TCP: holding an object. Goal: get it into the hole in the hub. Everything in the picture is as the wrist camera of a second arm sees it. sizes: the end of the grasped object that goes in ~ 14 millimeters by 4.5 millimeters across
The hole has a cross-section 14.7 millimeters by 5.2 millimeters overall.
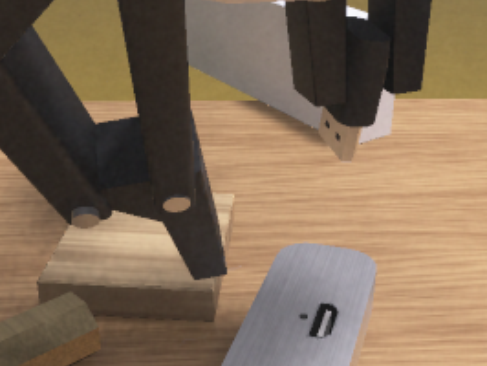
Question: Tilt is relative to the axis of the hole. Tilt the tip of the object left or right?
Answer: Right
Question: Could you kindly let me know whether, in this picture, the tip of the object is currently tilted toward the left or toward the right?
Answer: The tip is tilted toward the left.
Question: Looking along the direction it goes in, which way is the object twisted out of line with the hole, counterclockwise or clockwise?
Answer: It's twisted 34.1° counterclockwise out of line.
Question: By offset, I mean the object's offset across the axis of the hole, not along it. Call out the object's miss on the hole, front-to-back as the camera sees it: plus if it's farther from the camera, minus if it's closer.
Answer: +5.3 mm
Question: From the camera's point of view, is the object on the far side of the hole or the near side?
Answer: The far side
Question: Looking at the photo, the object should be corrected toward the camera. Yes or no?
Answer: Yes
